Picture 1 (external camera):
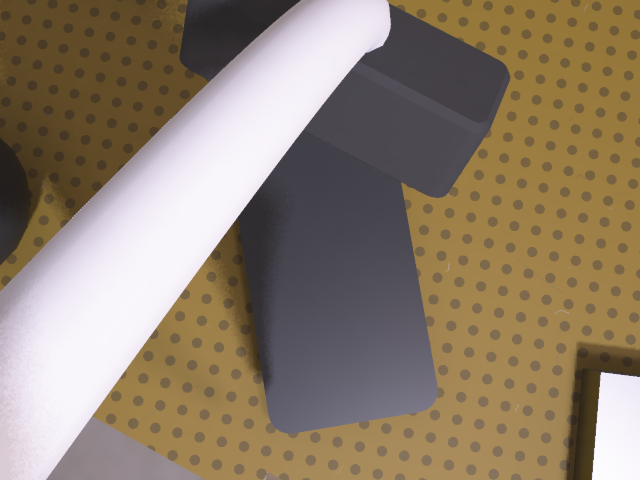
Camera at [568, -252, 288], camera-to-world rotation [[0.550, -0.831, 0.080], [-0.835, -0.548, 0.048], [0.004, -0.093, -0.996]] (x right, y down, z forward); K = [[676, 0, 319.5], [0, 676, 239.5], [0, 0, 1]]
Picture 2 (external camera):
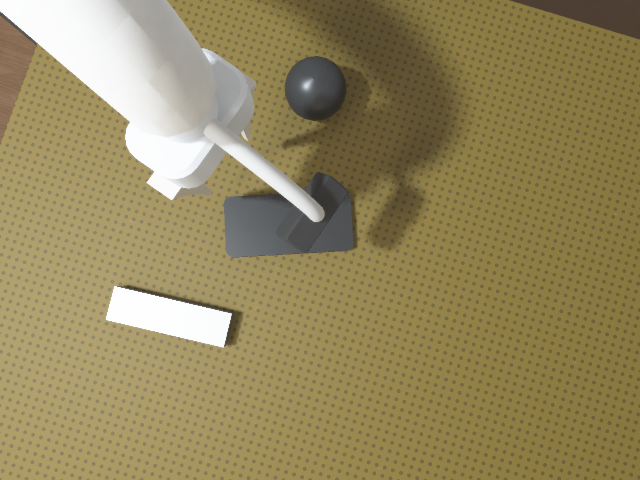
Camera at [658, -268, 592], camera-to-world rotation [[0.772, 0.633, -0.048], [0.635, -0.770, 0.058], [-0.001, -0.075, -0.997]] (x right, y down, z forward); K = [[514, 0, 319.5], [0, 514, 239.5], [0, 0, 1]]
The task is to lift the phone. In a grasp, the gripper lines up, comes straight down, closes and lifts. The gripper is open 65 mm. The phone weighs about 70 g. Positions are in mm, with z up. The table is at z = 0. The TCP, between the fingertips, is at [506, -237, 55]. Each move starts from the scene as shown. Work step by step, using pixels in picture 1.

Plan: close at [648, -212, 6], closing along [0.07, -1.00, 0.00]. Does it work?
Open fingertips: [276, 57] and [409, 130]
Their height above the table: 6 mm
Way in: clear.
The fingers overlap it by 3 mm from their tips.
They meet a corner or a slope.
That's too steep for friction to hold.
Answer: No

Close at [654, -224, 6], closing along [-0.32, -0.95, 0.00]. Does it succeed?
Open fingertips: [328, 39] and [422, 157]
Their height above the table: 6 mm
Way in: clear.
The fingers overlap it by 3 mm from their tips.
They only catch its edge, so the first finger pushes it aside.
Answer: No.
